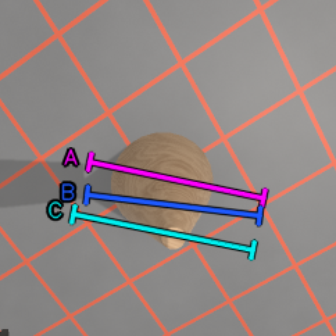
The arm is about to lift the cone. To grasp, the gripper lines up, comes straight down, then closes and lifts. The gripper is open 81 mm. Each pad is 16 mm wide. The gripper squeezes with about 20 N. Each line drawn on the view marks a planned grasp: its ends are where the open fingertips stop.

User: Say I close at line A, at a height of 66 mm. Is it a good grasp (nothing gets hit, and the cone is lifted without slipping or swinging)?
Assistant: No.
